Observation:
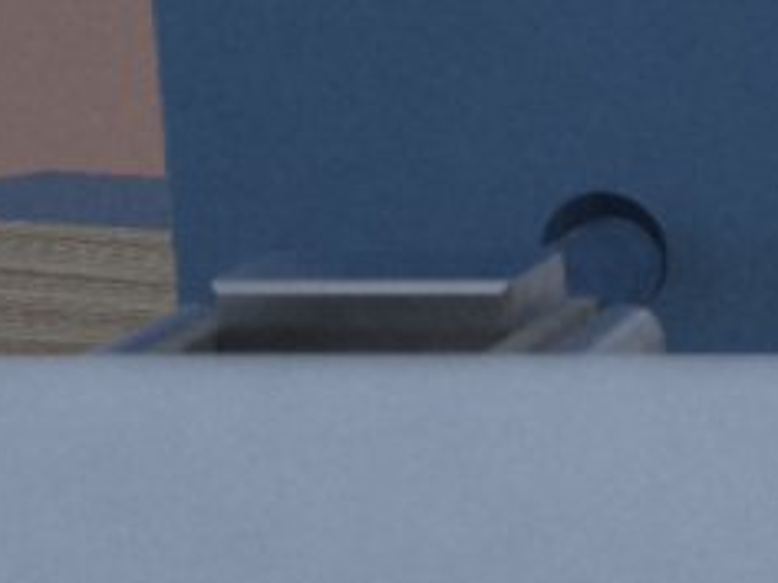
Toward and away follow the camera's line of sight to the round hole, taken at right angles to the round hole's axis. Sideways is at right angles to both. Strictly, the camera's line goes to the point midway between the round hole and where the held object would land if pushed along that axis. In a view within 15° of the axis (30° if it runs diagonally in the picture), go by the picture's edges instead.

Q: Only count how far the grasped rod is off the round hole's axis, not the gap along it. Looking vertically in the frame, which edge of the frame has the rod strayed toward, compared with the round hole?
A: The bottom edge
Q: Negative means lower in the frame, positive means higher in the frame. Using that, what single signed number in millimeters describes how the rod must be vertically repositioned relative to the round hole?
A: +0.8 mm
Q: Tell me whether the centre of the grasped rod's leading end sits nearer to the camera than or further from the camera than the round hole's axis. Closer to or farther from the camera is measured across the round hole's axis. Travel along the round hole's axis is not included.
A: Nearer
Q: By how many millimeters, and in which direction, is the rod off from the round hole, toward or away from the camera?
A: 1.3 mm toward the camera
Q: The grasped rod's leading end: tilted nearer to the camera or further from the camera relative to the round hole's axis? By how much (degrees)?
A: Further, 1°
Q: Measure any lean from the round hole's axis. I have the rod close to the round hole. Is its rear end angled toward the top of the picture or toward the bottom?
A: Bottom
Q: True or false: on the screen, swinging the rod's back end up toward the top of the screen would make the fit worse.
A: False
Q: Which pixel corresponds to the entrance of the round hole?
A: (604, 255)
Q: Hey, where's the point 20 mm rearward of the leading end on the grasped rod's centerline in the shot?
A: (511, 334)
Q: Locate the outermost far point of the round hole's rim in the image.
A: (548, 283)
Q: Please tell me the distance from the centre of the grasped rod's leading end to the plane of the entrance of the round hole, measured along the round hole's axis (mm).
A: 3.0 mm
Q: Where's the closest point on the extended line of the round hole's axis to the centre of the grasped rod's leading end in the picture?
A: (588, 263)
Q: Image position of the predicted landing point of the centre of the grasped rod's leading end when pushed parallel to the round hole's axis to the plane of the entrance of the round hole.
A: (628, 257)
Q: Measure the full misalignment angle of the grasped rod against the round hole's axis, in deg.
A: 2°
